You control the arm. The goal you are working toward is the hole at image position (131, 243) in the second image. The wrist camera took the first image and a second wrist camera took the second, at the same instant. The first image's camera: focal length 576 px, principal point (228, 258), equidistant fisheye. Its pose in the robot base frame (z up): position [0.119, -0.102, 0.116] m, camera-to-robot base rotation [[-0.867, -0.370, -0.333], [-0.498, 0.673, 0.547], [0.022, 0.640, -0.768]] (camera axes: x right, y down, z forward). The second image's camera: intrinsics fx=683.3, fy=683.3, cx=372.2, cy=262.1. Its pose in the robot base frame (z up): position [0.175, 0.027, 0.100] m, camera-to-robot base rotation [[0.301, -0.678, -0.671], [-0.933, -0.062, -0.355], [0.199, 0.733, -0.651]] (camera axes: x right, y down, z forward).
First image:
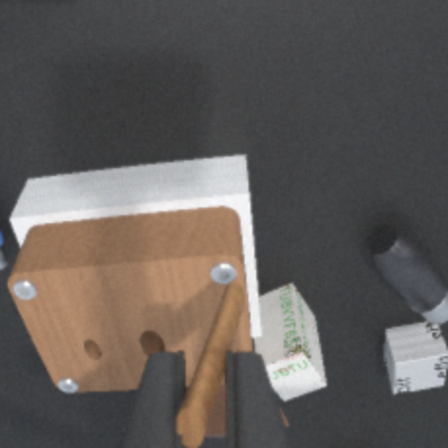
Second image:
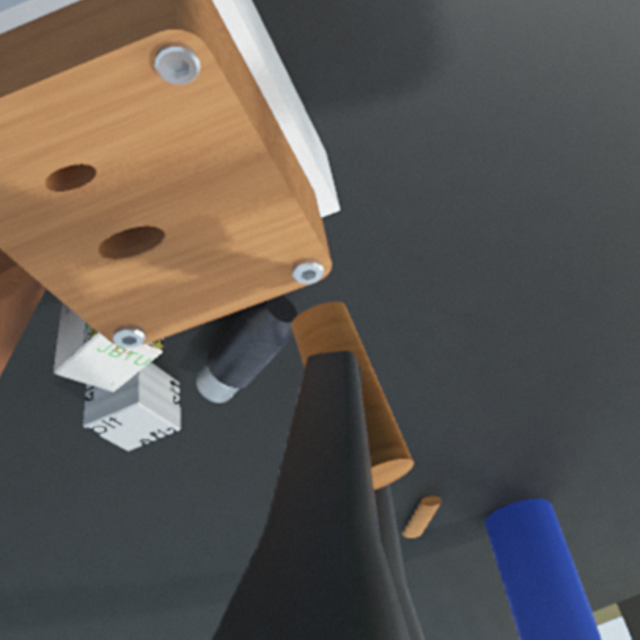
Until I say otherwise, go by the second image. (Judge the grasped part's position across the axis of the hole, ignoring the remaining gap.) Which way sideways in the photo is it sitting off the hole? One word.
right
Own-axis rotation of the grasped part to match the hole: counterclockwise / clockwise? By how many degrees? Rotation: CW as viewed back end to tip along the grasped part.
6° counterclockwise
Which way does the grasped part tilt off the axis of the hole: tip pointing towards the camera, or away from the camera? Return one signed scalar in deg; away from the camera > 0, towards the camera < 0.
15
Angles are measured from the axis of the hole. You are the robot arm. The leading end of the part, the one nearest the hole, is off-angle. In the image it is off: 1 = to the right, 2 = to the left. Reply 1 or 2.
2
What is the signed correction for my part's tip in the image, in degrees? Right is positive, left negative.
4°
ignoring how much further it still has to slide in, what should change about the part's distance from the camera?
make it closer
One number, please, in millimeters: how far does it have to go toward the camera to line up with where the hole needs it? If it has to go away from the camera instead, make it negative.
+14.0 mm
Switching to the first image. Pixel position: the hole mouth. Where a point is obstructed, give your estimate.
(152, 346)
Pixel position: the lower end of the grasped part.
(233, 300)
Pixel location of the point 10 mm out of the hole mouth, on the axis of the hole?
(150, 371)
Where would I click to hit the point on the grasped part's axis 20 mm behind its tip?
(217, 350)
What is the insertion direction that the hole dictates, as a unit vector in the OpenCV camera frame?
[-0.02, -0.64, 0.77]
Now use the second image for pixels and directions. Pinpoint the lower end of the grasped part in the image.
(318, 315)
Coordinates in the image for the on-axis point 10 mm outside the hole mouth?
(129, 281)
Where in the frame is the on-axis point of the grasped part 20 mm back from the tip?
(341, 377)
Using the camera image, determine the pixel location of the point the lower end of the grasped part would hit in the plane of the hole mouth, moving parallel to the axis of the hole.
(310, 274)
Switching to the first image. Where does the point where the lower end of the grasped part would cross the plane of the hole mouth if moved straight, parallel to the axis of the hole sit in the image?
(232, 270)
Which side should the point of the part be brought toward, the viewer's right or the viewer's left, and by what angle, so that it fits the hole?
The viewer's left, 13°
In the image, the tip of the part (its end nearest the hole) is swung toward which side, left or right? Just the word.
right
